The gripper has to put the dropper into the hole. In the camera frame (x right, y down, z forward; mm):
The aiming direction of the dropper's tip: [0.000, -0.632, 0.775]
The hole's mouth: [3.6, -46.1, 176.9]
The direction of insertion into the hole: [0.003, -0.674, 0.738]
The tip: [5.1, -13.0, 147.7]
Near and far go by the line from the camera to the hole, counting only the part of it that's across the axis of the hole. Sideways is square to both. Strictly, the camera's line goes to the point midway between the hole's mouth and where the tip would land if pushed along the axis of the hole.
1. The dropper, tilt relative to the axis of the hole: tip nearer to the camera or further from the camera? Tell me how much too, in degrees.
Further, 3°
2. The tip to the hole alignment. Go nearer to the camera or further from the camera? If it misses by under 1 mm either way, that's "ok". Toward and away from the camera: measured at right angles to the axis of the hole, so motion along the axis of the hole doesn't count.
Nearer
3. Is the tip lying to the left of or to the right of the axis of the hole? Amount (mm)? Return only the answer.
Right, 1.4 mm
